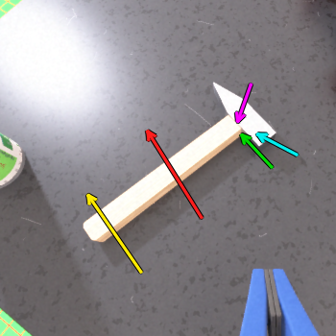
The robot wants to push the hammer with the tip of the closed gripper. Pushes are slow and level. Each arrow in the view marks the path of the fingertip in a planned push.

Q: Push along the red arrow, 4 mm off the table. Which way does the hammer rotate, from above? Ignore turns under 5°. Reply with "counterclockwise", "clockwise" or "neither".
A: clockwise
